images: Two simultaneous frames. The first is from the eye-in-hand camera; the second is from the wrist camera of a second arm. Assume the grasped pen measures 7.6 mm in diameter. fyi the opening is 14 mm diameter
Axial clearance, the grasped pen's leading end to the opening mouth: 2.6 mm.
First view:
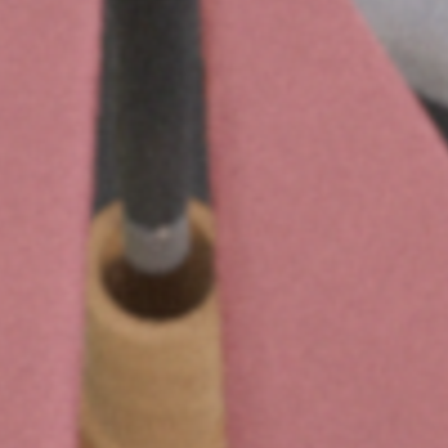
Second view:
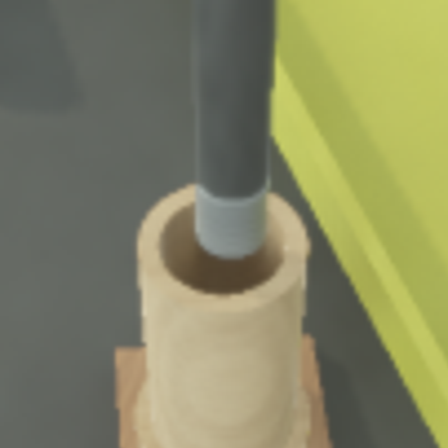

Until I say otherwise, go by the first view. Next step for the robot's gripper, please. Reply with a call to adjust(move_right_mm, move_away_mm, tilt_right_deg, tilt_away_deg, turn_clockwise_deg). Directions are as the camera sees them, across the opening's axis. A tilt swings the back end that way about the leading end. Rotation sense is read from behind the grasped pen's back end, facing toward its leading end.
adjust(0.3, -1.3, 0, 0, 0)
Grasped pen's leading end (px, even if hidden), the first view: (155, 244)
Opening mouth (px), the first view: (157, 265)
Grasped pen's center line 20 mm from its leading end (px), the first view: (154, 152)
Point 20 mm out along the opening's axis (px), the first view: (158, 176)
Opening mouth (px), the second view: (222, 244)
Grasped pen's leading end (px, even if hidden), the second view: (231, 235)
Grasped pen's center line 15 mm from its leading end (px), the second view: (233, 140)
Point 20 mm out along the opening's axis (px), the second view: (222, 116)
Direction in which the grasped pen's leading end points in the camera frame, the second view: [0.01, 0.66, 0.75]
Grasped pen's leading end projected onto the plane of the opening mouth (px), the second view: (231, 250)
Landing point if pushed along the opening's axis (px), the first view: (155, 254)

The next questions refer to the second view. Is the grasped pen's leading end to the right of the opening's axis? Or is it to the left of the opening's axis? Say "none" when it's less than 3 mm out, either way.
none

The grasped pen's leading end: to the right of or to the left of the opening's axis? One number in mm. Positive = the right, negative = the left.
1.0
